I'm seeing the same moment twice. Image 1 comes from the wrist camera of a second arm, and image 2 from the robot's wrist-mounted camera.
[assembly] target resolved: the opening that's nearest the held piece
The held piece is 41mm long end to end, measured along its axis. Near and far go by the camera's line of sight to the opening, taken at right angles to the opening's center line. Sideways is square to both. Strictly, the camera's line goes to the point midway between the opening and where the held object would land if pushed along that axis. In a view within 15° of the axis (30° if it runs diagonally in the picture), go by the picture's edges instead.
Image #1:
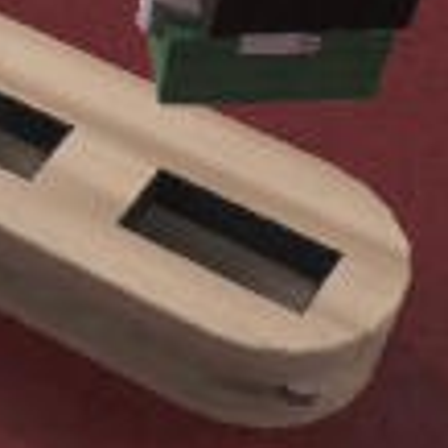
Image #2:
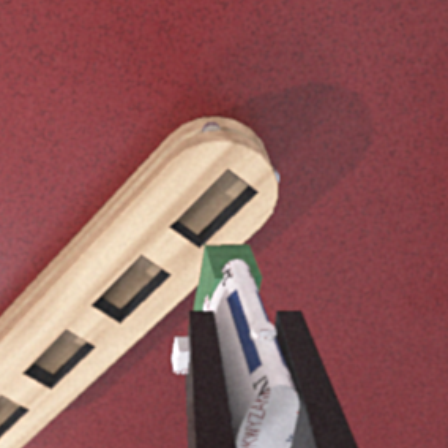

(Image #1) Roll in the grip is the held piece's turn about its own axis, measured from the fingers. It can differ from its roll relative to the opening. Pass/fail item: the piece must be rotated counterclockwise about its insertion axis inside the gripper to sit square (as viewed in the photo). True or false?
True

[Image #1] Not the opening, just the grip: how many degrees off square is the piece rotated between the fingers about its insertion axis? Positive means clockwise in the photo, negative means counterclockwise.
4°

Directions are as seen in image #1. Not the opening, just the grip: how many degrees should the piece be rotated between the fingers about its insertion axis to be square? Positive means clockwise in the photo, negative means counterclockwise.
-4°

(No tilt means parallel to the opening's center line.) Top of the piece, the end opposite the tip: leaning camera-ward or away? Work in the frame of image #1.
Camera-ward

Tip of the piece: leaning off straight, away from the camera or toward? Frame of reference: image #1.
Away

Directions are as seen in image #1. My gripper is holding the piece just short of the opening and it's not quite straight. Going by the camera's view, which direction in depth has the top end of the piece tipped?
Toward the camera

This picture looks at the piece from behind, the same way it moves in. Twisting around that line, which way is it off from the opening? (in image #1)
Counterclockwise.

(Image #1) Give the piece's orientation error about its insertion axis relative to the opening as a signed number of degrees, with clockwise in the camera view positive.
-35°

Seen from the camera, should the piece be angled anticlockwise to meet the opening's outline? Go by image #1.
No

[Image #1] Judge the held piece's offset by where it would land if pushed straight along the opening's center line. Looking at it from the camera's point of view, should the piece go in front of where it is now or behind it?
front

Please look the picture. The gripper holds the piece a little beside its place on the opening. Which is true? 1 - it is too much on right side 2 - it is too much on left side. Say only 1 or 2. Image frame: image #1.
2
